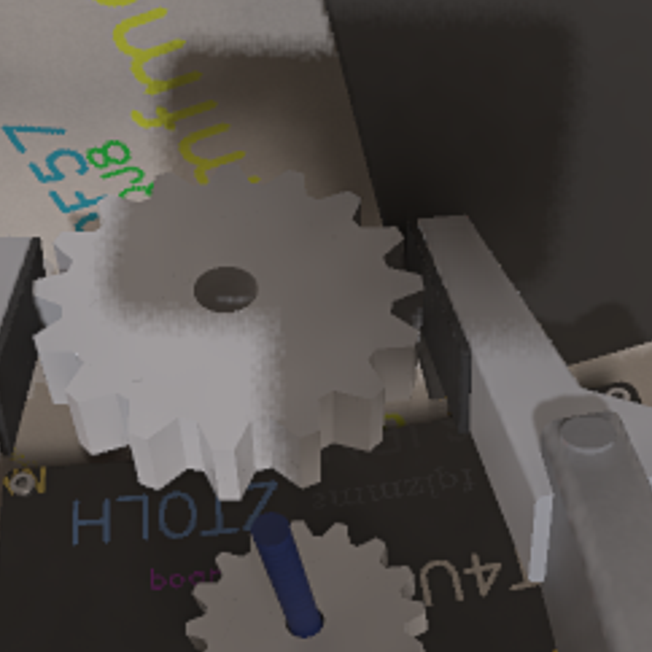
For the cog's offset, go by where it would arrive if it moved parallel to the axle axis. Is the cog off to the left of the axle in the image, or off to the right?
It's off to the right.
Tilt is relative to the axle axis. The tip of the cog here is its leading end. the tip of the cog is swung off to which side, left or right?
left
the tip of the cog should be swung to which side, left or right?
right
